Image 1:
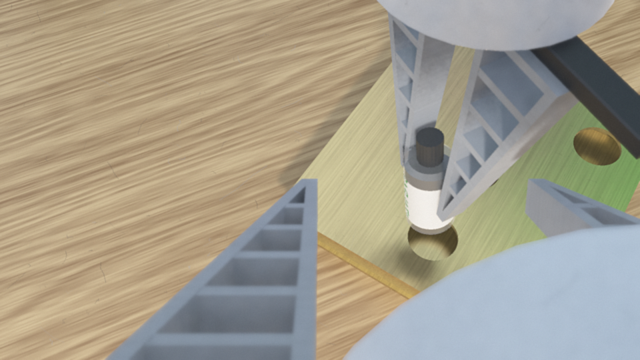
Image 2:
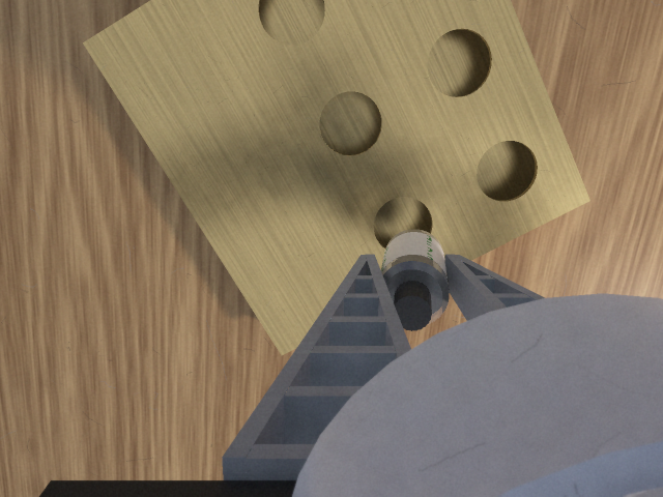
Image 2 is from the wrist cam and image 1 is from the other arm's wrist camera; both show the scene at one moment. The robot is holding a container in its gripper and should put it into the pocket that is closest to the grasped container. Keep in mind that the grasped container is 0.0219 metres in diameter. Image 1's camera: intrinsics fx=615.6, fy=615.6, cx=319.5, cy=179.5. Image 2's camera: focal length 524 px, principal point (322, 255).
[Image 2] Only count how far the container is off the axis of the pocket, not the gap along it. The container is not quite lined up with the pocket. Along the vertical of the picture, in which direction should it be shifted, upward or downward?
Upward

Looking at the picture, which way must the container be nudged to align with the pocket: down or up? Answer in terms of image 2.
Up

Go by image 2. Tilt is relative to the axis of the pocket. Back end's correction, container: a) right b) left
a

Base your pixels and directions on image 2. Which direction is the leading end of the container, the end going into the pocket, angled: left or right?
right

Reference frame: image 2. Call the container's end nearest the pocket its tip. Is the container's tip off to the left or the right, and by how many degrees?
The right, 11°
